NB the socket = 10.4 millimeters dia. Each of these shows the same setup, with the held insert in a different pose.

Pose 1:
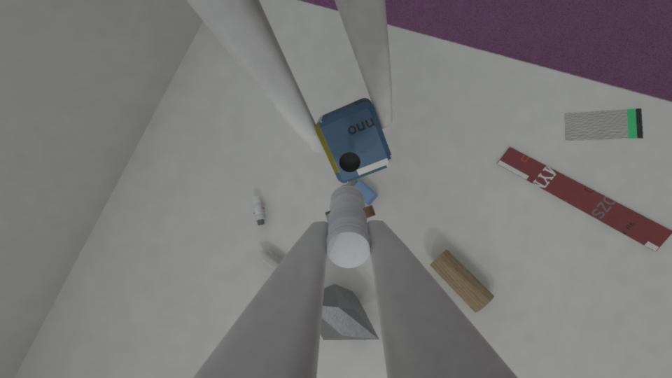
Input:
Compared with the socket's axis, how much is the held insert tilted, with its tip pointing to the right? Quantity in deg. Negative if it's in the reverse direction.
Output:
-0.3
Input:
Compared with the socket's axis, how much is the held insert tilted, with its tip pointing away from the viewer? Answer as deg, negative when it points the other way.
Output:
+2.4
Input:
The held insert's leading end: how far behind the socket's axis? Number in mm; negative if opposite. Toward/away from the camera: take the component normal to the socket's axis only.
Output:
+5
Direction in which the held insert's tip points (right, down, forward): [0.02, -0.38, 0.92]

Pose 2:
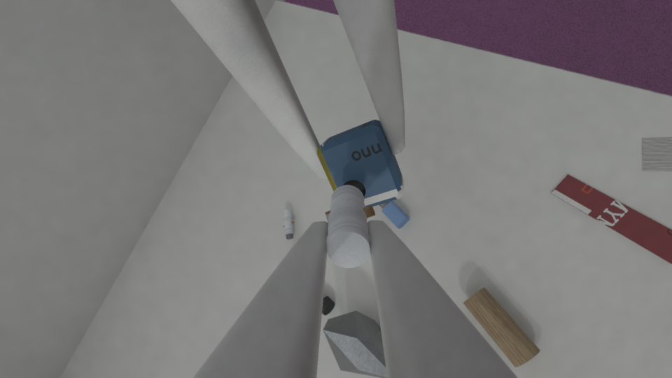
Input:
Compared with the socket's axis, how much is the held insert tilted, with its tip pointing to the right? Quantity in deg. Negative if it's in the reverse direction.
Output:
-9.2
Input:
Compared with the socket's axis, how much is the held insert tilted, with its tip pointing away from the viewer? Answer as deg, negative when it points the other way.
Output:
+3.3
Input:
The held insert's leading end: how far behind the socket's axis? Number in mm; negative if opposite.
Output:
0
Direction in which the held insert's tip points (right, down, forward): [0.02, -0.38, 0.92]

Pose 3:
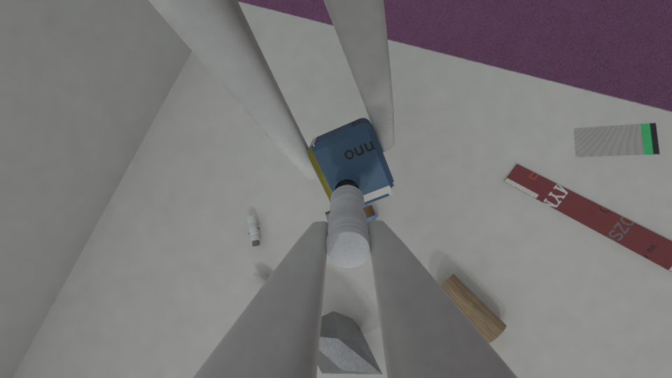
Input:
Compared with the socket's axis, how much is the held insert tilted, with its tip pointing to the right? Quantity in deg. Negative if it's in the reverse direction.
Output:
0.0
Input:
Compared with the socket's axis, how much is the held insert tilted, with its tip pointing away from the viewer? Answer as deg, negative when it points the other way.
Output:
0.0
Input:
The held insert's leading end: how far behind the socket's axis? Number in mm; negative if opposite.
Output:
0
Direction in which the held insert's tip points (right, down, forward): [0.02, -0.38, 0.92]

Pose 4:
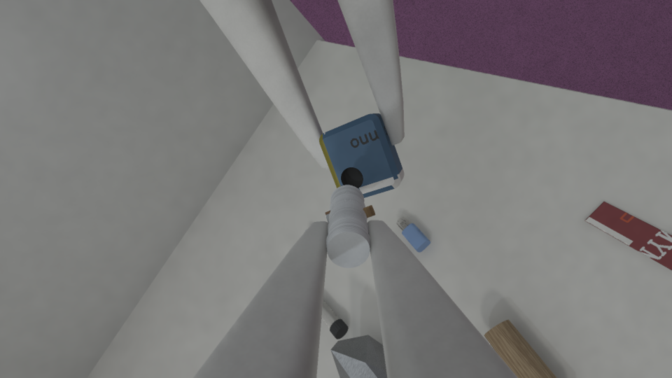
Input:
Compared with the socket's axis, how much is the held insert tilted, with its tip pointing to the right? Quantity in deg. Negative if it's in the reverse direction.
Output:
-17.1
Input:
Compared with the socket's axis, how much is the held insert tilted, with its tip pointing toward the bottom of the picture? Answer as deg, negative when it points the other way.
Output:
-7.4
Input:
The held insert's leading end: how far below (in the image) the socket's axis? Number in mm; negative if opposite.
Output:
+4
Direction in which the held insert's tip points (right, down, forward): [0.02, -0.38, 0.92]

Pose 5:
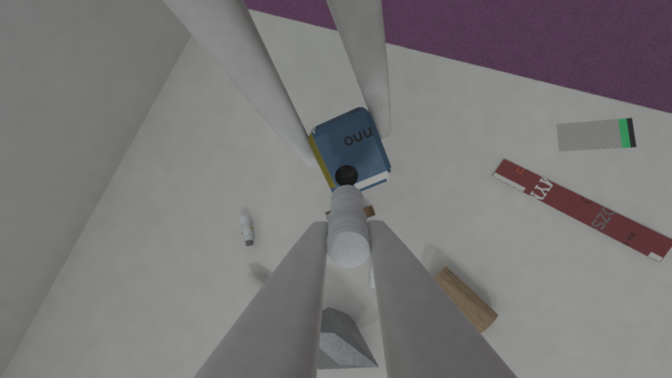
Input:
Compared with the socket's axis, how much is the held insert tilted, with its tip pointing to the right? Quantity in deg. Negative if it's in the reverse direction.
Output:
+2.3
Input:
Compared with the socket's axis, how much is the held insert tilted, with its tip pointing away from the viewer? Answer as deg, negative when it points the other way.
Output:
-0.6
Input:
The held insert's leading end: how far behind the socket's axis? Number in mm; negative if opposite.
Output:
+4
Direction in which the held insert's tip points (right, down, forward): [0.02, -0.38, 0.92]

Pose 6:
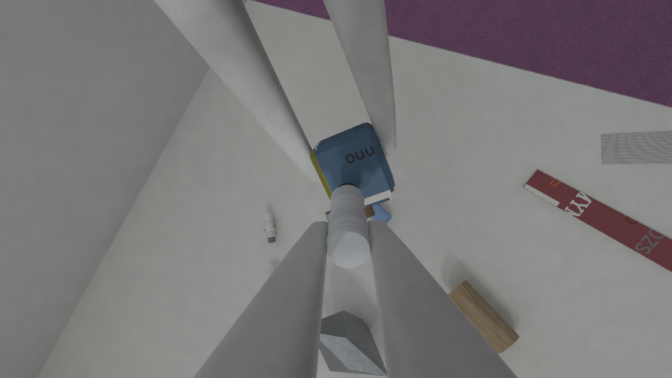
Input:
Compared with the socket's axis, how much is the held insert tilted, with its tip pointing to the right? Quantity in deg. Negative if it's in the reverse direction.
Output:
-4.5
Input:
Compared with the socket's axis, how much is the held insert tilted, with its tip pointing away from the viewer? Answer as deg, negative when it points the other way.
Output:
+0.8
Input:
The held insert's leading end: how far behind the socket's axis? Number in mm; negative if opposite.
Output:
-2
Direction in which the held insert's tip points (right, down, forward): [0.02, -0.38, 0.92]

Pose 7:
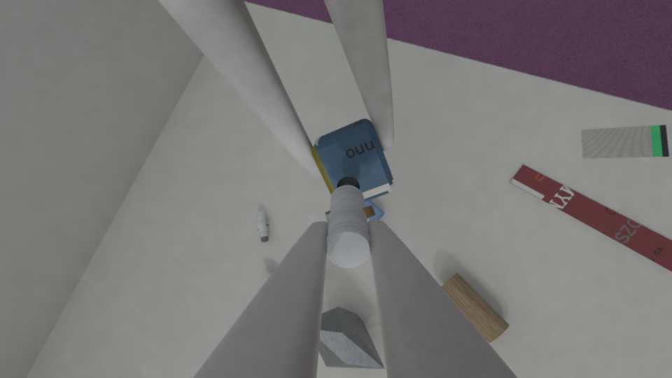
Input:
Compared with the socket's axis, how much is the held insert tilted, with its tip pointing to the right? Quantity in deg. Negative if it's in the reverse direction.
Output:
-2.1
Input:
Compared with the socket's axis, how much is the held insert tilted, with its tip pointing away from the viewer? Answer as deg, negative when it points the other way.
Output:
+0.2
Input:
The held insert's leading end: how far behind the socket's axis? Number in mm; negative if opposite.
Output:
-1
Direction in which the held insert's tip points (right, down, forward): [0.02, -0.38, 0.92]

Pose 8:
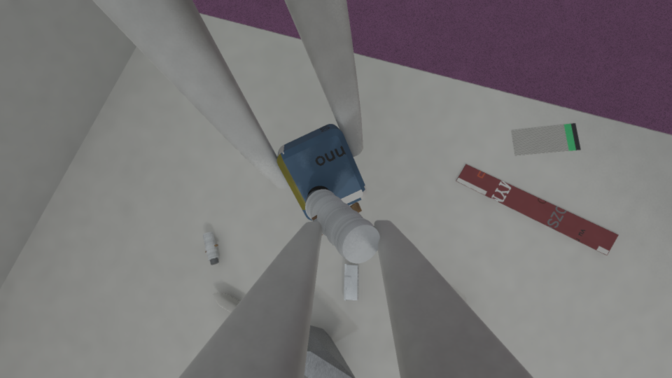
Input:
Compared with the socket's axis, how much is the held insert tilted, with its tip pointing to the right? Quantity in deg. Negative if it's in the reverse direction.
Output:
-15.0
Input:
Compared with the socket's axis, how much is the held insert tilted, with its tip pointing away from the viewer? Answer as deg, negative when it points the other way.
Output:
+0.1
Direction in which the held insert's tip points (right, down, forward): [-0.38, -0.28, 0.88]
